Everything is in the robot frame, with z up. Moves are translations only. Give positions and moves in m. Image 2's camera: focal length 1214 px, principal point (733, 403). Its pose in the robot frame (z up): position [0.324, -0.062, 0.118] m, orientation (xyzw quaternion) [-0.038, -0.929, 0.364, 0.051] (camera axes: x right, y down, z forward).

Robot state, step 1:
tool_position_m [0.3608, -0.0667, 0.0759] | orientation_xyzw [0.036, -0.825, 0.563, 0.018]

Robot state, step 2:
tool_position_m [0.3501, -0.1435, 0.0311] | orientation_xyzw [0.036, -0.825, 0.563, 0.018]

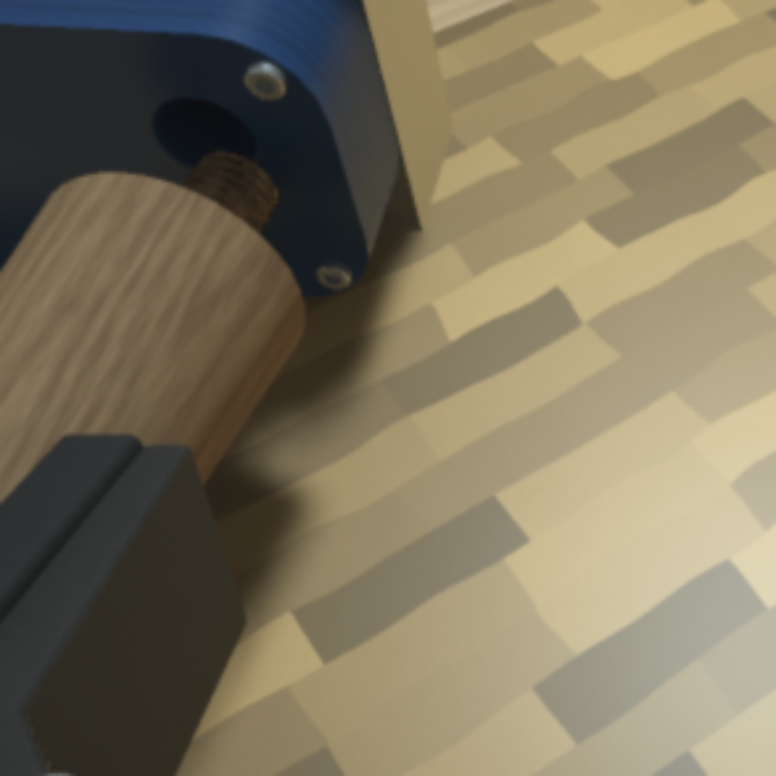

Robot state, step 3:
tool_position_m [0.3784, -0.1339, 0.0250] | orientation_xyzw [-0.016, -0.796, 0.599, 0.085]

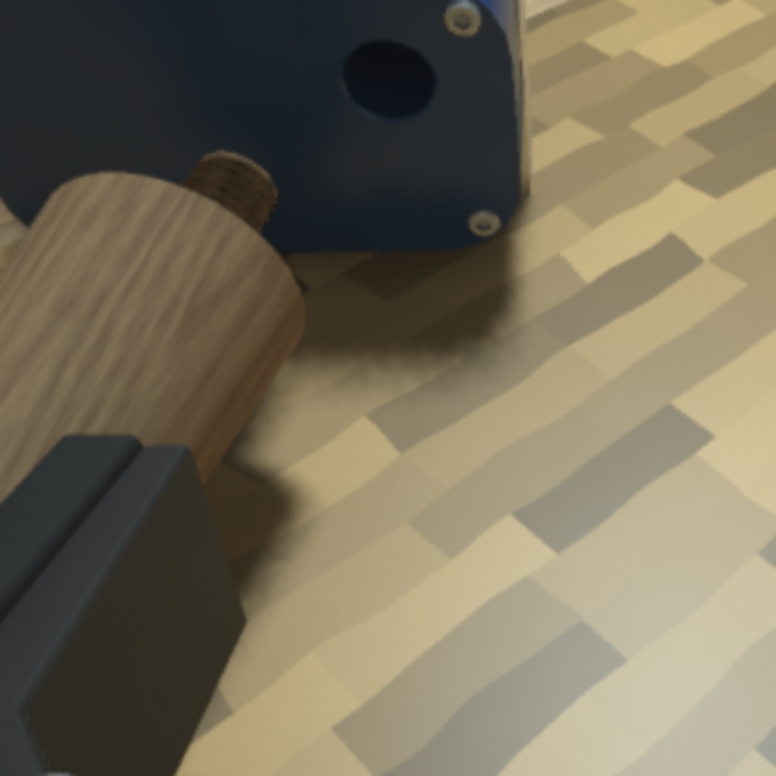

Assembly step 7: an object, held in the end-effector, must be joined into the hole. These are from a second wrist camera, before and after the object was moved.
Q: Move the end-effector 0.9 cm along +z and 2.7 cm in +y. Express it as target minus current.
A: [0.0000, 0.0270, 0.0090]
